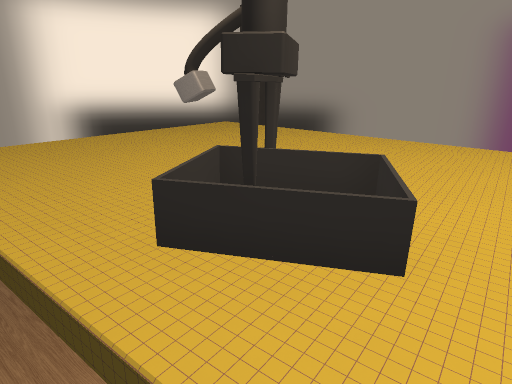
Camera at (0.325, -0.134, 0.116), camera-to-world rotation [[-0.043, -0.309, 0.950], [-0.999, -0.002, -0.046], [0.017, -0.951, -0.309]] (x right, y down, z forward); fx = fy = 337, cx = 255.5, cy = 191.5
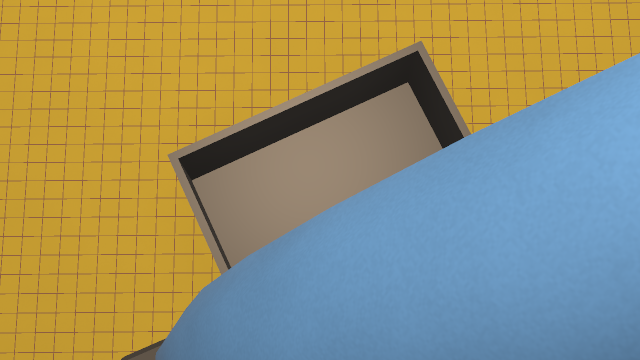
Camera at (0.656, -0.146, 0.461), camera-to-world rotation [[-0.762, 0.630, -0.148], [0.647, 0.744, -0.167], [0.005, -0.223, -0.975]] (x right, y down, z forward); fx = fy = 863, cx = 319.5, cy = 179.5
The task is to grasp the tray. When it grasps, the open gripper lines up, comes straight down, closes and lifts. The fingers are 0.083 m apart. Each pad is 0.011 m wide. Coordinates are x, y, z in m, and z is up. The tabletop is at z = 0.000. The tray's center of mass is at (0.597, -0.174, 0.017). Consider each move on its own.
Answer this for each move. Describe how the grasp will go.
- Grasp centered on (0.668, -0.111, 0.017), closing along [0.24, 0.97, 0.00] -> It's held firmly, and lifts cleanly.
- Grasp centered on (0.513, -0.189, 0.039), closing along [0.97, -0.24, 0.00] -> It's held firmly, and lifts cleanly.
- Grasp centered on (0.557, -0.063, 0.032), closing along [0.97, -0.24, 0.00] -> The fingers miss it, and close on air.
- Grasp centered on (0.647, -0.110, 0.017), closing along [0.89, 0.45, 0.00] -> It swings in the fingers, since they grip too far from its center of mass.
